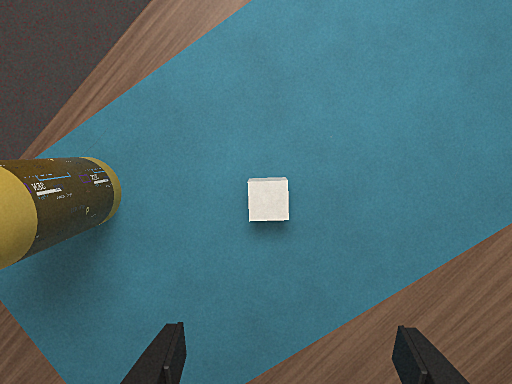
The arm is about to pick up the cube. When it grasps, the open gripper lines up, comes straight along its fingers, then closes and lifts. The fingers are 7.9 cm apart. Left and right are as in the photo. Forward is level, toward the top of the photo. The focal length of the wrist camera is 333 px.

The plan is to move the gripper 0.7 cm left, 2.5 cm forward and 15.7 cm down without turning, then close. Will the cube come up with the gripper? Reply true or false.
true

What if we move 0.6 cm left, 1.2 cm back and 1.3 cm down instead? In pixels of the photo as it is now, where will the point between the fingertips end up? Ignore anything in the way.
(272, 348)

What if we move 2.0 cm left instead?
(236, 339)
